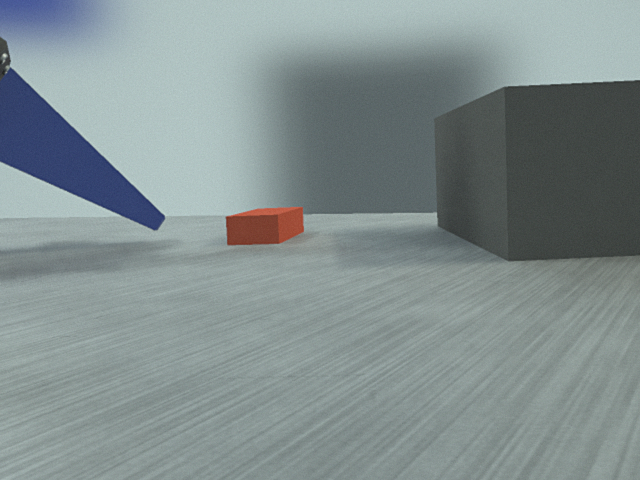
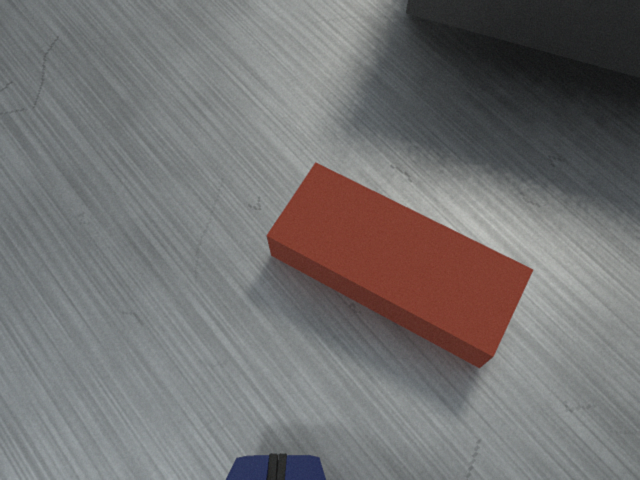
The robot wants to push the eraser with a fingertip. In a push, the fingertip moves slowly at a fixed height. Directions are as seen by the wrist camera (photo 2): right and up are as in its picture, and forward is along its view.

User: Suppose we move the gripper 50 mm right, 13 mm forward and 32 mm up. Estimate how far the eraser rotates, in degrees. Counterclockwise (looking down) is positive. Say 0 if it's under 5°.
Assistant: 22

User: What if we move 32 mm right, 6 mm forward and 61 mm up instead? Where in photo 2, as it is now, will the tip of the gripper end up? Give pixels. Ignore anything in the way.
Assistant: (425, 183)

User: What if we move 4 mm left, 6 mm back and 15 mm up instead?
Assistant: (256, 402)
